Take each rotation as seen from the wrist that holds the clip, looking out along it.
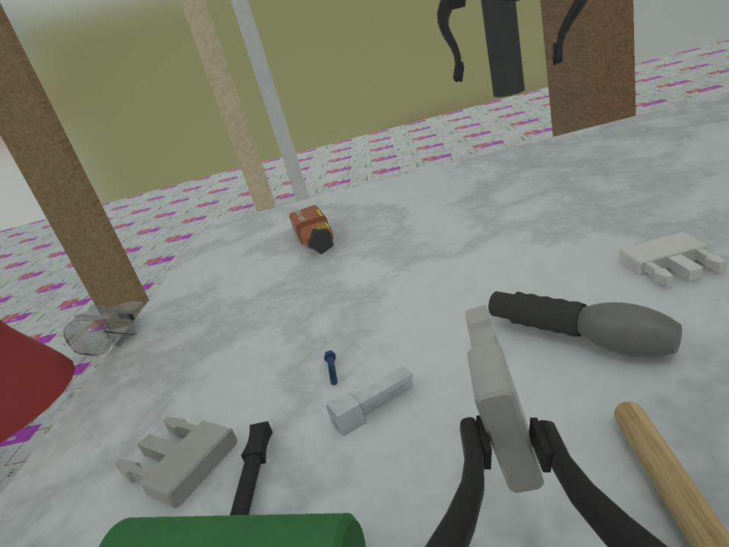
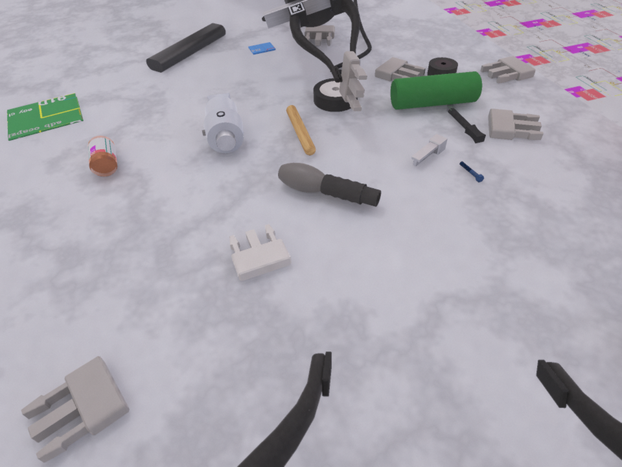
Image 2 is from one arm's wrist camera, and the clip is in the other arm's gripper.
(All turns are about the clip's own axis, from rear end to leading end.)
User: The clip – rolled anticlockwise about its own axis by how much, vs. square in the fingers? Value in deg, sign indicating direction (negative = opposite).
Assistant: 19.6

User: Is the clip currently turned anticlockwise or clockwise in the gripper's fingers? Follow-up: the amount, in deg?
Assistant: Anticlockwise, 19.6 degrees
